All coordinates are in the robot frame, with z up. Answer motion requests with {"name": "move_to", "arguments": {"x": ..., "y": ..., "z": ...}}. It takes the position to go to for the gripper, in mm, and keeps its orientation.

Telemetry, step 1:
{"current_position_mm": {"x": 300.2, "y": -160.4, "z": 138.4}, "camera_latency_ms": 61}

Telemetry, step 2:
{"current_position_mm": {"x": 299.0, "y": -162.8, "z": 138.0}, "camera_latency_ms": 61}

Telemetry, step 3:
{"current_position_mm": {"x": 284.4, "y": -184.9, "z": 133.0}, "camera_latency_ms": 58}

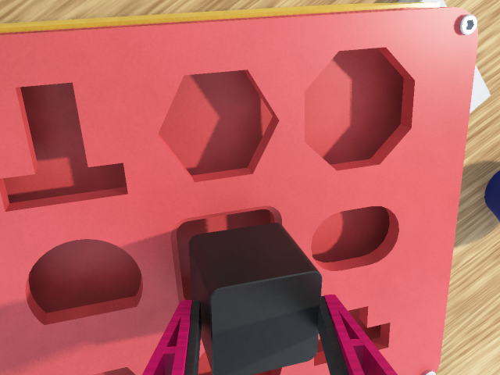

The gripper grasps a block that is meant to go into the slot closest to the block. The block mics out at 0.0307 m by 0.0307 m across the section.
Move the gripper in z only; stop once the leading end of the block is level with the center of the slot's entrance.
{"name": "move_to", "arguments": {"x": 284.4, "y": -184.9, "z": 127.6}}
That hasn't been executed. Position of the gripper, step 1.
{"x": 300.2, "y": -160.4, "z": 138.4}
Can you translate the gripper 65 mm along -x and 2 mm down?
{"name": "move_to", "arguments": {"x": 219.4, "y": -184.9, "z": 131.0}}
